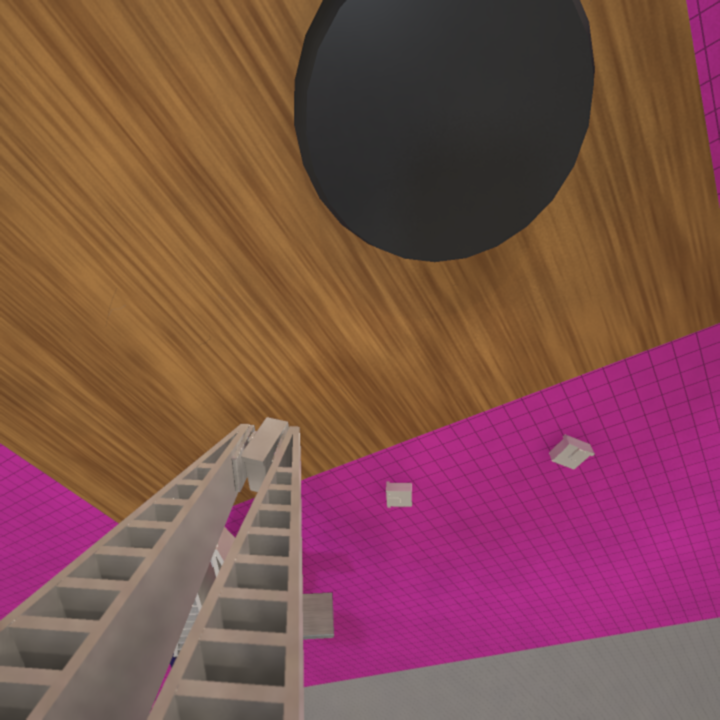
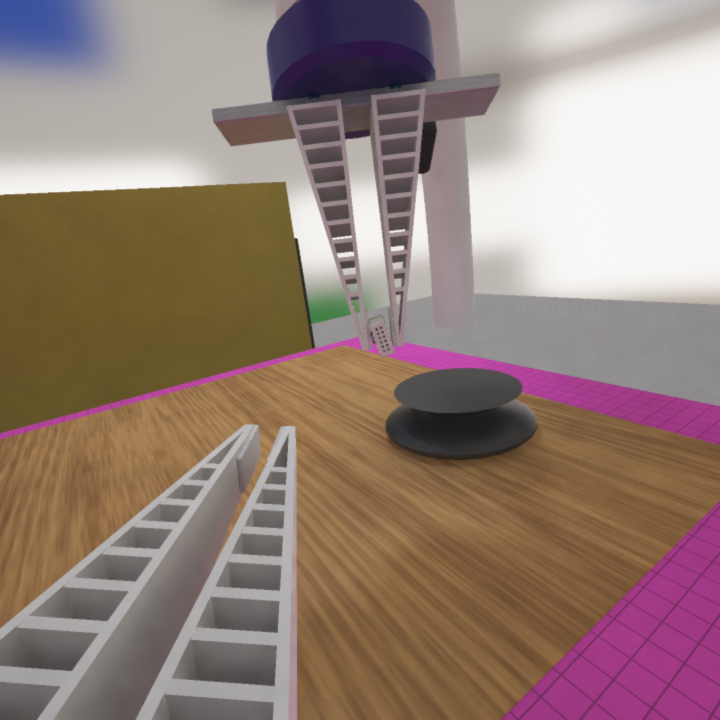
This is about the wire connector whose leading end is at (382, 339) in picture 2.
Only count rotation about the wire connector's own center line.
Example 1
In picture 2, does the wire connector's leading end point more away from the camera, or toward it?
Toward
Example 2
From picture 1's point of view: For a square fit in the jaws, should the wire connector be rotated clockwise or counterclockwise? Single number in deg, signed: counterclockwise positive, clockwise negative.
12.8
